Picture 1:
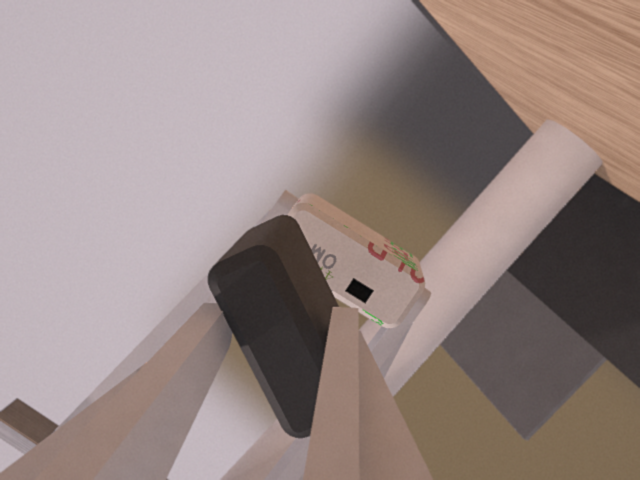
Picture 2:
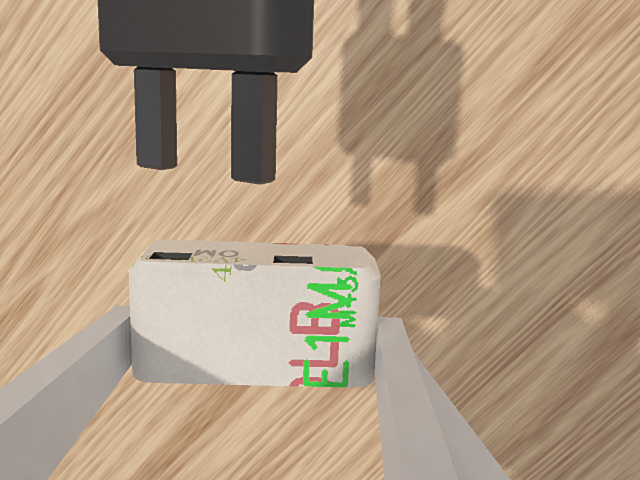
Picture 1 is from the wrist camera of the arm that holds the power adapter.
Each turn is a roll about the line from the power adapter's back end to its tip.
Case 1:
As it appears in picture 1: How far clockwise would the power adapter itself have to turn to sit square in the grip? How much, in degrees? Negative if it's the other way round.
27

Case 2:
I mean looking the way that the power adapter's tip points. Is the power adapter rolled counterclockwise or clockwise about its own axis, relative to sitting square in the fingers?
Counterclockwise
